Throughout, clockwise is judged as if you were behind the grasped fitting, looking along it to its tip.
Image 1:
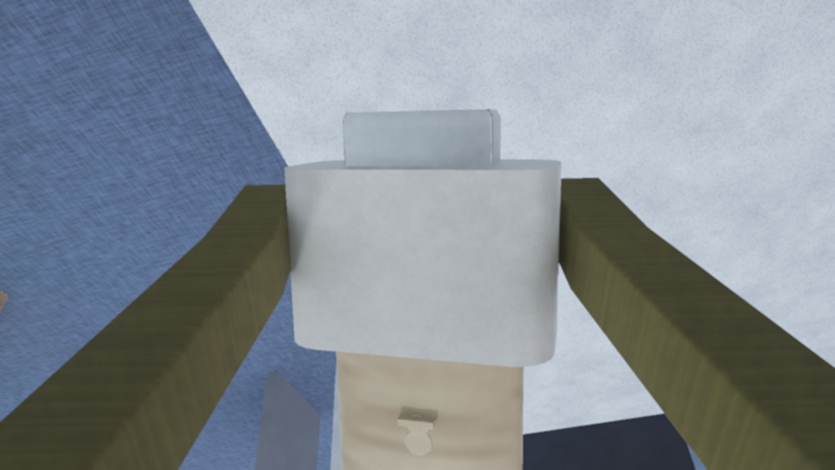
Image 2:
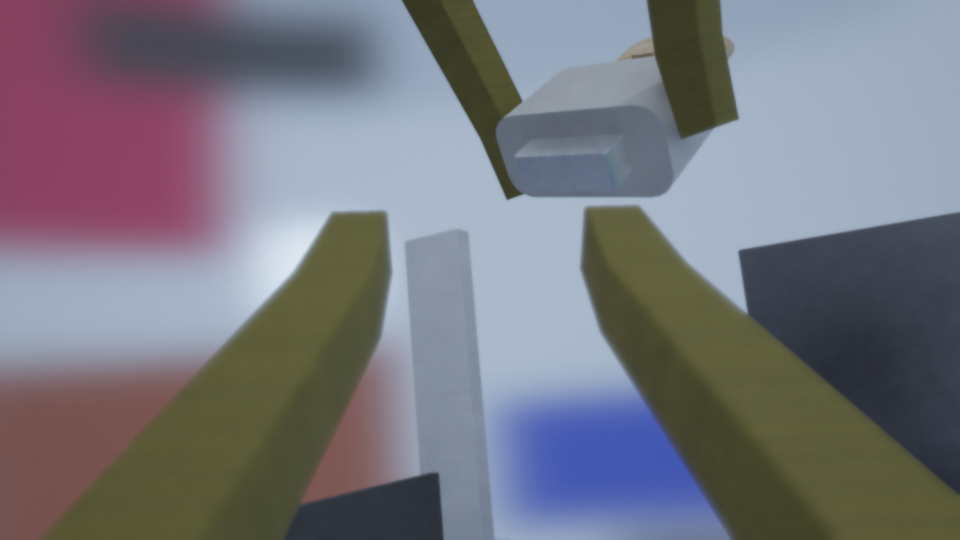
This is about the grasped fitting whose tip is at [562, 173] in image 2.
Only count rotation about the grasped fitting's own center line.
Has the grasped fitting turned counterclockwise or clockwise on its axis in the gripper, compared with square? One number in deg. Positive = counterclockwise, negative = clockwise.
16
